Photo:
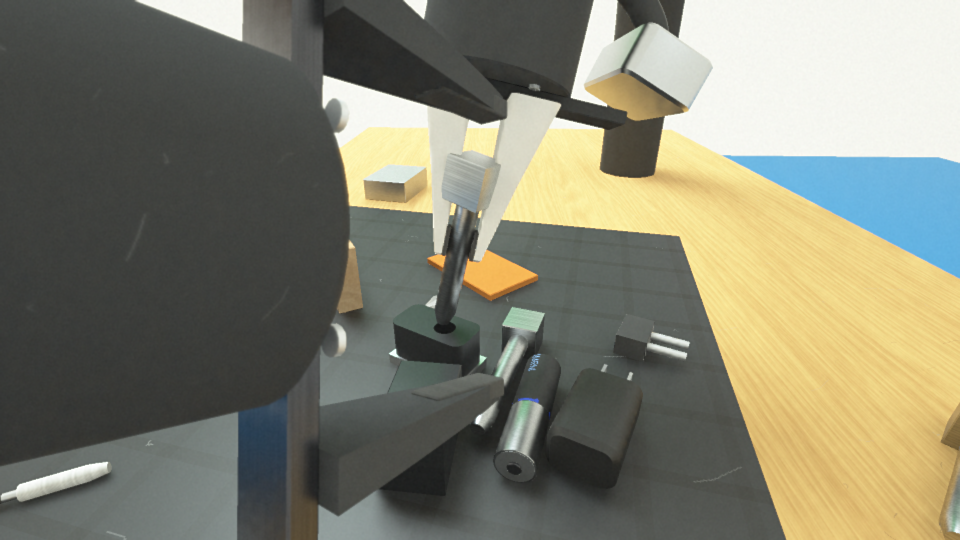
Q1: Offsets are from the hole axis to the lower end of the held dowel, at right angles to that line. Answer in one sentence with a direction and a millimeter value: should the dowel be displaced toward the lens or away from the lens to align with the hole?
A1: It should be displaced 2 mm toward the lens.
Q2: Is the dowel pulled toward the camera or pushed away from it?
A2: pushed
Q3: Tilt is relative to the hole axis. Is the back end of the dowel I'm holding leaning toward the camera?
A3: Yes.
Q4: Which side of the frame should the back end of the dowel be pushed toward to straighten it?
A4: Left
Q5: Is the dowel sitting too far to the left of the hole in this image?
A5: Yes
